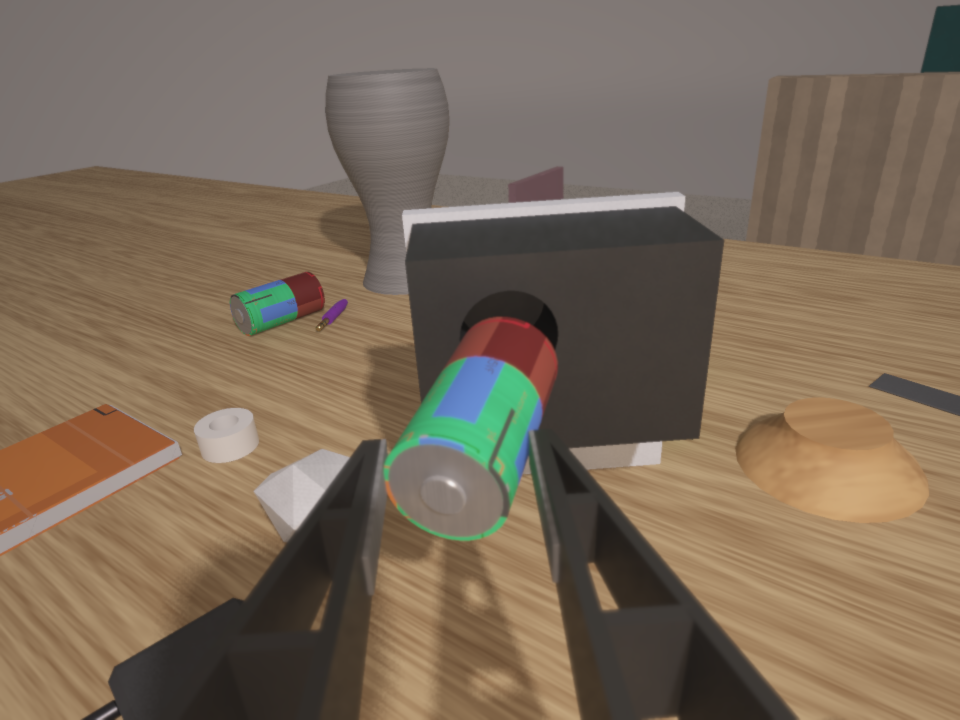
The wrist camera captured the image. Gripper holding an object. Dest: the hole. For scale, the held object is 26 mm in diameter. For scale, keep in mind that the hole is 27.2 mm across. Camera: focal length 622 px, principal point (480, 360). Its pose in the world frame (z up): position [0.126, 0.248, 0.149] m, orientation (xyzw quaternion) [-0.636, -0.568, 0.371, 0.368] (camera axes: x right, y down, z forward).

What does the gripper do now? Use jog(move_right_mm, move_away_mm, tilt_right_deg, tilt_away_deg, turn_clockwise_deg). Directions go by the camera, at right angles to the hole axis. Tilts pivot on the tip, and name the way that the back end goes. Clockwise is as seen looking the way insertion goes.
jog(1.5, -1.2, 20, -1, 0)
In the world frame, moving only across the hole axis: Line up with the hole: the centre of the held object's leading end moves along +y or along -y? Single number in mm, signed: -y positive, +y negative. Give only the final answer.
-1.3
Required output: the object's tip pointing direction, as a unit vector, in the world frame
[-0.93, 0.36, 0.07]
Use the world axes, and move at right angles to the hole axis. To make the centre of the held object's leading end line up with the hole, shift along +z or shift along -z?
+z
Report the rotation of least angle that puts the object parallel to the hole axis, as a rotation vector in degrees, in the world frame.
[0, -4, 20]
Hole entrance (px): (509, 337)
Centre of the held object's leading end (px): (508, 361)
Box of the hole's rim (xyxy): [459, 290, 557, 380]
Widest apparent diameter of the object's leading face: 100 px
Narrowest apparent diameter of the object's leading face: 82 px
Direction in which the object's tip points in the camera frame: [0.28, -0.51, 0.81]
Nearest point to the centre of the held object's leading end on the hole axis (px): (513, 355)
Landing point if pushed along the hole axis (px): (504, 342)
